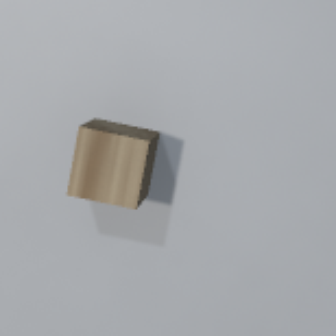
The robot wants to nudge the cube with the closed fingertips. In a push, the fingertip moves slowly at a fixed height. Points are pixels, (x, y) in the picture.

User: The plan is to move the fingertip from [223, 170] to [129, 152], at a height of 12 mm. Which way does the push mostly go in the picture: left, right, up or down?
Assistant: left

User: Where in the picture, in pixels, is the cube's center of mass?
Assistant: [115, 162]

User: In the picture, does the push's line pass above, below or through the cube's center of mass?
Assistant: Above it

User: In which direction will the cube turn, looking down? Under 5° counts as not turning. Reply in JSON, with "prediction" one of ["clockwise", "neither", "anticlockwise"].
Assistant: {"prediction": "anticlockwise"}
